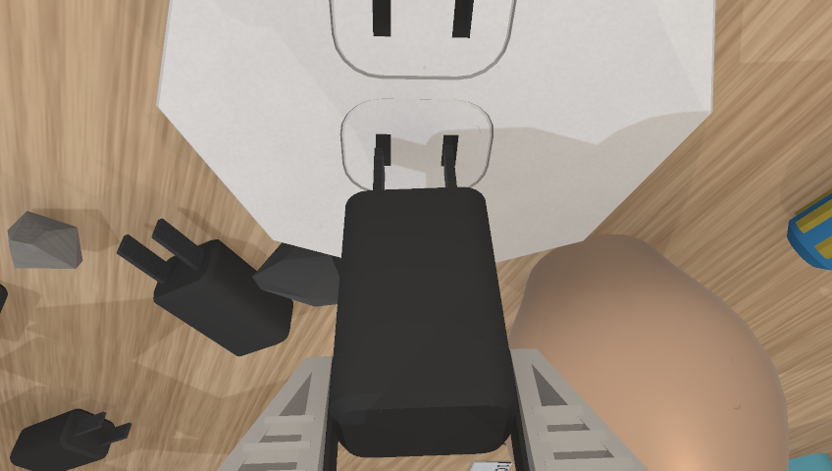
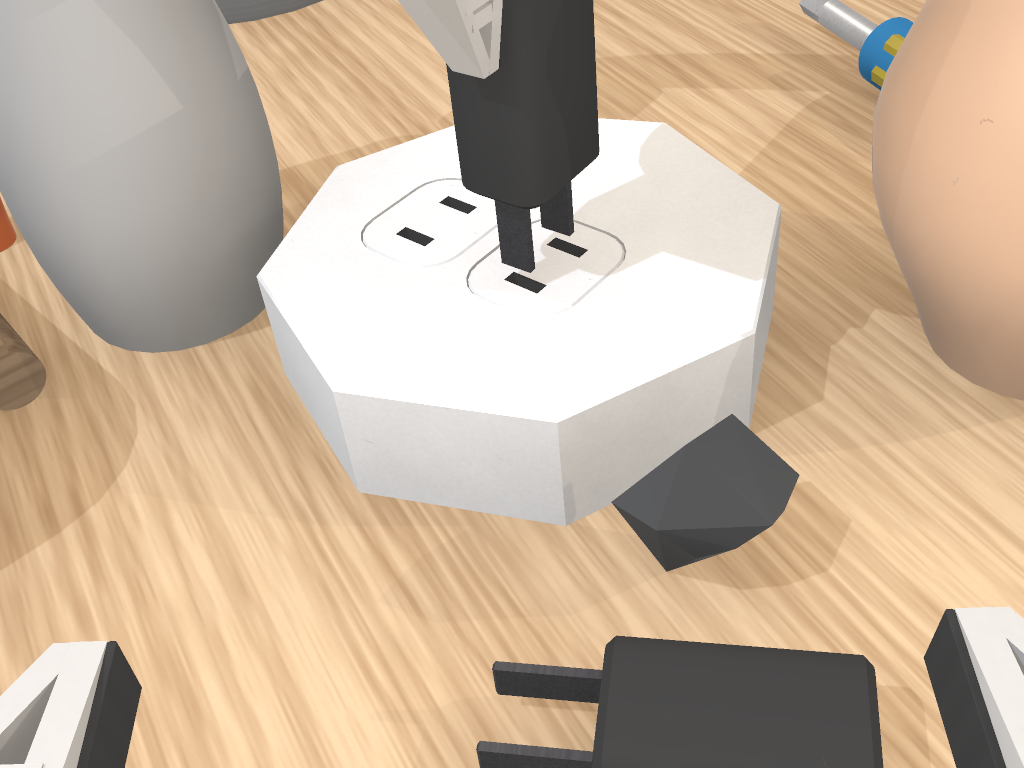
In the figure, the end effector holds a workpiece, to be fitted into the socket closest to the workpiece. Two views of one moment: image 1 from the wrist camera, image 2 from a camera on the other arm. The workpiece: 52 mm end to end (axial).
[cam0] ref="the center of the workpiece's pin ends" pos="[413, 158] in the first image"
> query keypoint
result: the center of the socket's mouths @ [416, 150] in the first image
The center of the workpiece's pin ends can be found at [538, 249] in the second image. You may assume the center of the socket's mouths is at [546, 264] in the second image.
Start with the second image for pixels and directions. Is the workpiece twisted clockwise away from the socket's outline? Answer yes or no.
No
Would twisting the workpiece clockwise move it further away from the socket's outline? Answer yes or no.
No
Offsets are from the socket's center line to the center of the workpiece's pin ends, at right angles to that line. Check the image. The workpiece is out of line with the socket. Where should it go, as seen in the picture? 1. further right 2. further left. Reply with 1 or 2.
1
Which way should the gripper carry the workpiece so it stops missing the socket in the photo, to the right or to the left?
It should carry it to the right.
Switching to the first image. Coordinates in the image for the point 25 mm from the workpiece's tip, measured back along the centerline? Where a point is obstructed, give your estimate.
[417, 261]
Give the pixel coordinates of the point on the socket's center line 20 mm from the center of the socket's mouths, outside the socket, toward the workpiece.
[419, 226]
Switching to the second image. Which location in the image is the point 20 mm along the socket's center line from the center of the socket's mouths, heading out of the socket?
[538, 170]
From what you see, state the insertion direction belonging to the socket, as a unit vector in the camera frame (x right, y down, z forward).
[0.08, 0.74, 0.67]
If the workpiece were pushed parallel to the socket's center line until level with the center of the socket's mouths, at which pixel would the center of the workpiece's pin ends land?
[540, 264]
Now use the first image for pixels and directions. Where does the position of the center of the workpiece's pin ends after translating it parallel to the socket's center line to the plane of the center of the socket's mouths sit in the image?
[413, 146]
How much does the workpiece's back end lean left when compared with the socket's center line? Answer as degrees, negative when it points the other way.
0.0
